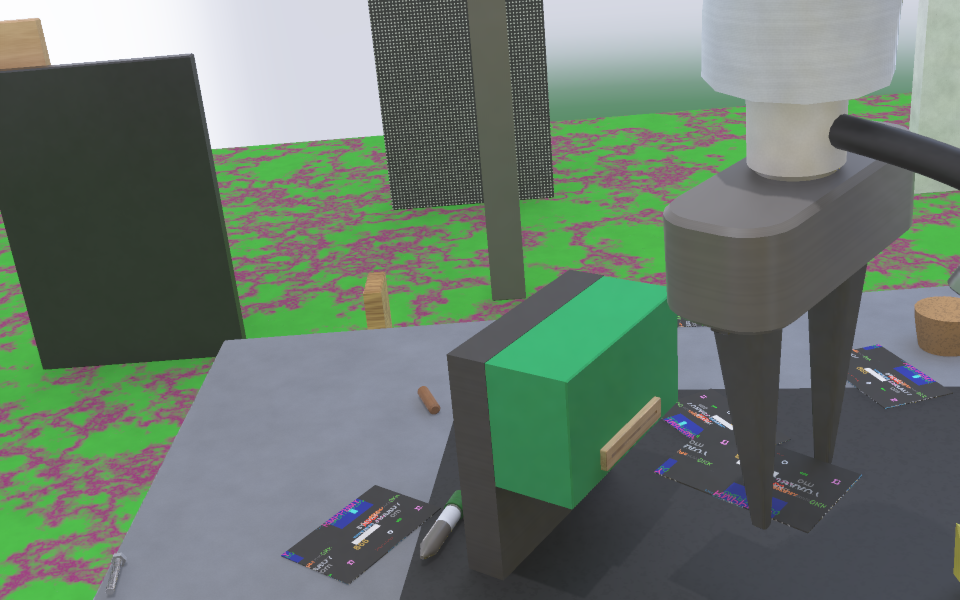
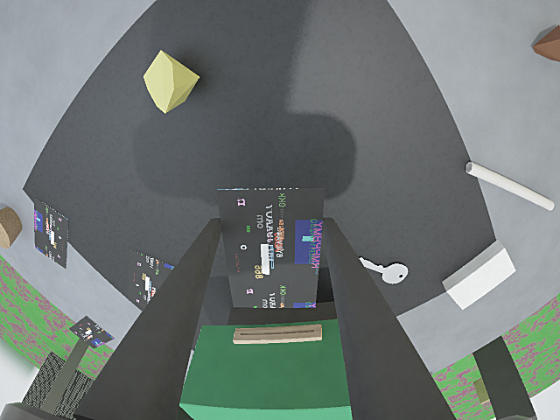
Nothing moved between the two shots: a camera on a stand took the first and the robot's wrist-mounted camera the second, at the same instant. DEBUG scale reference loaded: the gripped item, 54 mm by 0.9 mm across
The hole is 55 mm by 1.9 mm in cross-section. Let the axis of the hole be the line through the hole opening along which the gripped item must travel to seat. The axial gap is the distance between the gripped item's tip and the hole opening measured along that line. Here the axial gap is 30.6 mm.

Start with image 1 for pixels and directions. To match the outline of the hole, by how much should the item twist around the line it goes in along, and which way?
Clockwise, 3.6°.

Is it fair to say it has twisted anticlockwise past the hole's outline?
Yes

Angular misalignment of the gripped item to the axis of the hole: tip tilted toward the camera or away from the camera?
away

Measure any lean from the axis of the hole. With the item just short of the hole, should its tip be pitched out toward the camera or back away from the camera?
Out toward the camera

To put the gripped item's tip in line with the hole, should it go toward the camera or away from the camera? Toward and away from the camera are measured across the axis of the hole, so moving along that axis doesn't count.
away

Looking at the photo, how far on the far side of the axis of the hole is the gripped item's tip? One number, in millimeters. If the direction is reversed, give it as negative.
-4.6

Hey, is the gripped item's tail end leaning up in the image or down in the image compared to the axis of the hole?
down
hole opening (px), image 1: [635, 433]
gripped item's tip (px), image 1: [683, 447]
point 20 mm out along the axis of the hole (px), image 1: [668, 441]
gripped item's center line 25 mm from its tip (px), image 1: [724, 462]
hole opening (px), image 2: [276, 333]
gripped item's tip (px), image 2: [274, 307]
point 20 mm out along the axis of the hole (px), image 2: [271, 316]
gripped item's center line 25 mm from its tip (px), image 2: [273, 280]
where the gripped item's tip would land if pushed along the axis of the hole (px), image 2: [282, 334]
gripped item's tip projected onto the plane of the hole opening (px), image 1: [631, 434]
